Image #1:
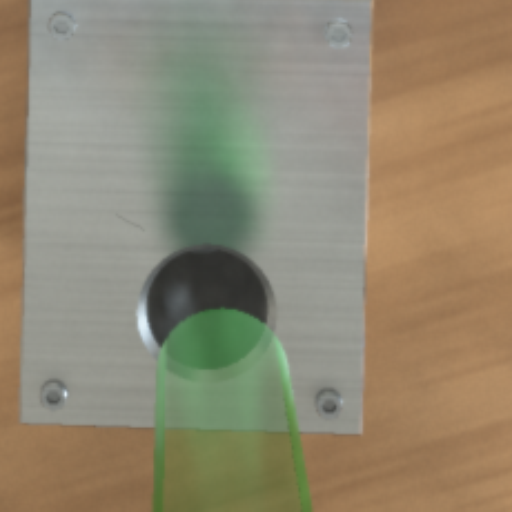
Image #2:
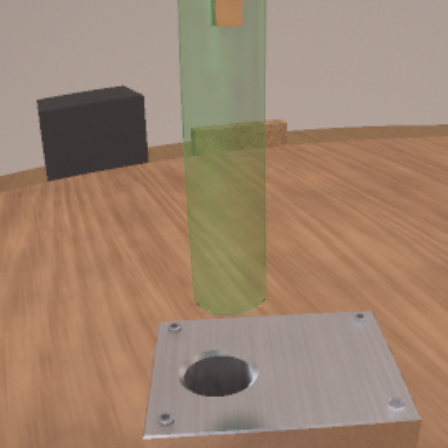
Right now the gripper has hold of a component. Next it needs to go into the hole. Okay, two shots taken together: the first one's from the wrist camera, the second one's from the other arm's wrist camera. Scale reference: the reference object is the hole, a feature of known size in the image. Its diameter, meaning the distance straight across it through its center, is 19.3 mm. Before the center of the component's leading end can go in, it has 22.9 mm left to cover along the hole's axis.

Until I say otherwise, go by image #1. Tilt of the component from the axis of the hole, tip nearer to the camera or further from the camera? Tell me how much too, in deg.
0°
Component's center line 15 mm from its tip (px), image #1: (227, 440)
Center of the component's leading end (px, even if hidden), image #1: (221, 370)
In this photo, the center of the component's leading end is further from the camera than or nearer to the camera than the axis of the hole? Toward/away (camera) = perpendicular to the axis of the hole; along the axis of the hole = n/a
Nearer
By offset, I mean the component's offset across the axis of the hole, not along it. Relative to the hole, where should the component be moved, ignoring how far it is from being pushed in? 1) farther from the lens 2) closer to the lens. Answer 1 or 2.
1
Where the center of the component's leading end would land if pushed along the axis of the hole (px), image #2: (234, 373)
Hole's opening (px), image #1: (207, 313)
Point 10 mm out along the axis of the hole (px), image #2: (215, 340)
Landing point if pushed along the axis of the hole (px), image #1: (215, 285)
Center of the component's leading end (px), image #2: (230, 298)
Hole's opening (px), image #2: (218, 371)
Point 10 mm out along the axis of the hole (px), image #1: (209, 349)
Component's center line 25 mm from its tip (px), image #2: (226, 203)
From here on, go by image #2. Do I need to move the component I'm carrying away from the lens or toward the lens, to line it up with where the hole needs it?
I need to move it away from the lens.
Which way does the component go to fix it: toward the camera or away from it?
Away from the camera, 1 mm.
